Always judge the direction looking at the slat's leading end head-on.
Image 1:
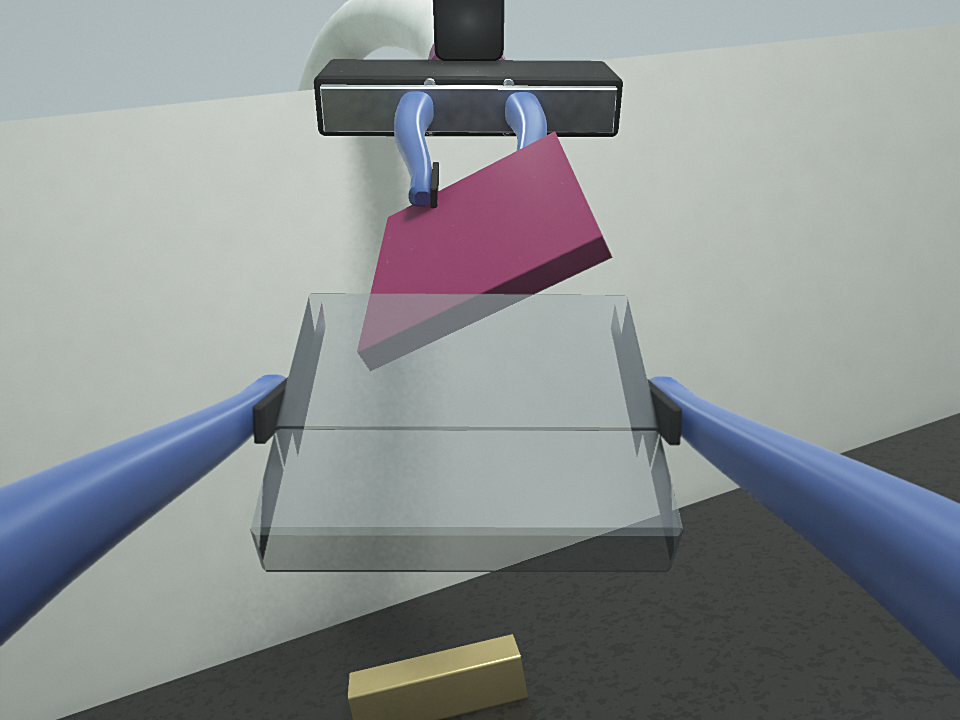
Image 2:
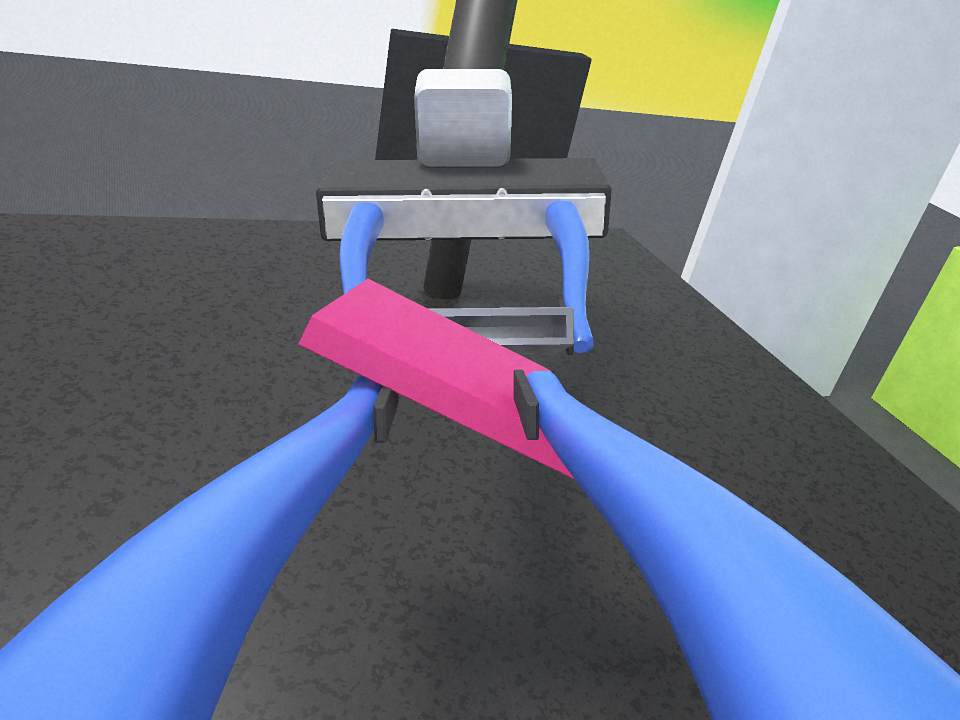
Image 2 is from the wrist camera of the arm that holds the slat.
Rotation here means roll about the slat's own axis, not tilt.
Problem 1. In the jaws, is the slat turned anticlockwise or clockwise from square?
Anticlockwise
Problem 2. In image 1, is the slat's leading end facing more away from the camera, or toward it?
Toward
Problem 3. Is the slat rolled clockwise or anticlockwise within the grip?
Anticlockwise
